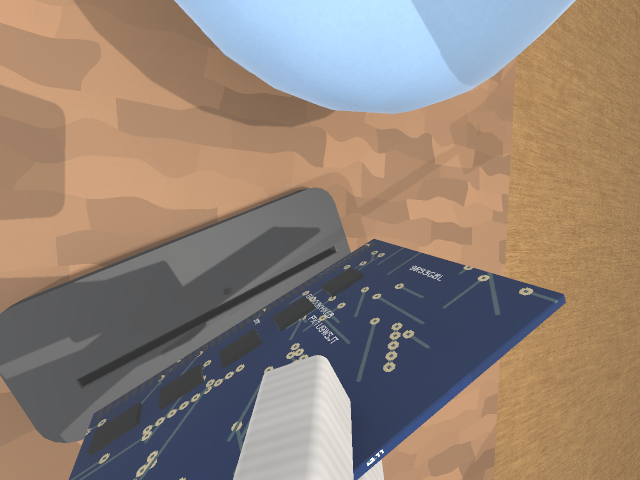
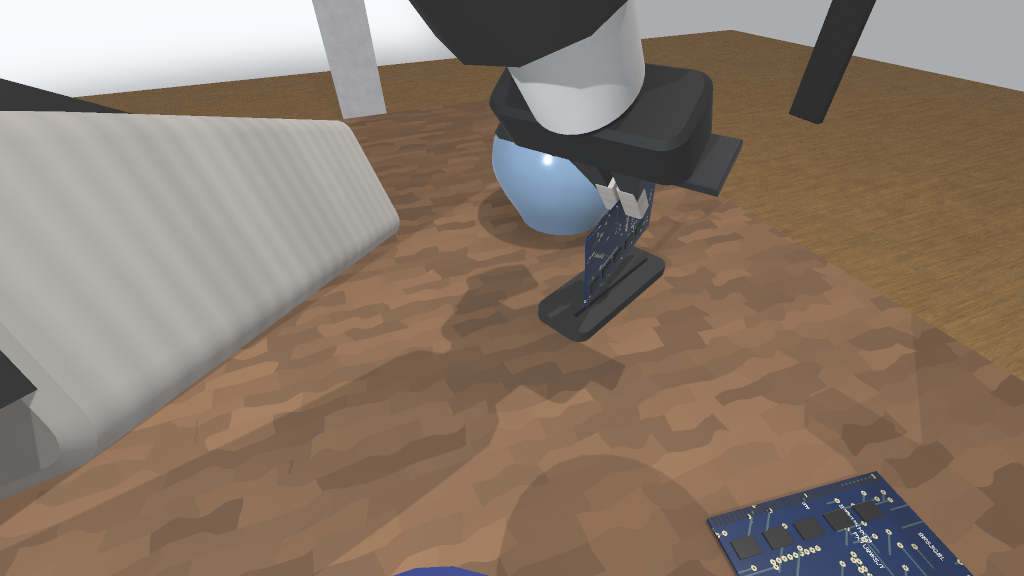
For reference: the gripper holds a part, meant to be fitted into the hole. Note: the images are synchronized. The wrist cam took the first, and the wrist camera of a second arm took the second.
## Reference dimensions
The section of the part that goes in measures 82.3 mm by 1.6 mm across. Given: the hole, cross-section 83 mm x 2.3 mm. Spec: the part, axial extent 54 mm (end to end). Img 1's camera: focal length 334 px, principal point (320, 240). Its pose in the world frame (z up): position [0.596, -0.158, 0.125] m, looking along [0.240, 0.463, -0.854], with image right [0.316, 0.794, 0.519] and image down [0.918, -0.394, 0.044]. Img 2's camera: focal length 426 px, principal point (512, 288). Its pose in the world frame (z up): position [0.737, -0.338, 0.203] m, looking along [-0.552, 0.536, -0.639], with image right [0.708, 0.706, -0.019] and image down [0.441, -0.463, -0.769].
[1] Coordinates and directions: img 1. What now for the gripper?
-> Tilt the part's tail end 9° right and 6° up in the image, pivoting on its leading end. Twist it 8° clockwise, as seen from its tail end. Then slide it straight in.
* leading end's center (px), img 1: (252, 317)
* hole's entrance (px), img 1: (231, 303)
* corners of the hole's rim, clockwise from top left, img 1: (83, 376), (332, 247), (334, 253), (88, 384)
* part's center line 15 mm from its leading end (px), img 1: (265, 342)
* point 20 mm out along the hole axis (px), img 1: (254, 319)
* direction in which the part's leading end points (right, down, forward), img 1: [-0.38, -0.16, 0.91]
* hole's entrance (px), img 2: (614, 284)
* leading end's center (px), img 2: (618, 263)
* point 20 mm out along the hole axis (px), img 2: (618, 259)
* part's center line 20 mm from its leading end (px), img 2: (621, 240)
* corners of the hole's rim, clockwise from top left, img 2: (574, 314), (645, 257), (648, 259), (577, 315)
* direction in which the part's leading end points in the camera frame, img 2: [0.12, 0.65, 0.75]
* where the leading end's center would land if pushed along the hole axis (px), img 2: (615, 284)
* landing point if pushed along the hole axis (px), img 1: (232, 304)
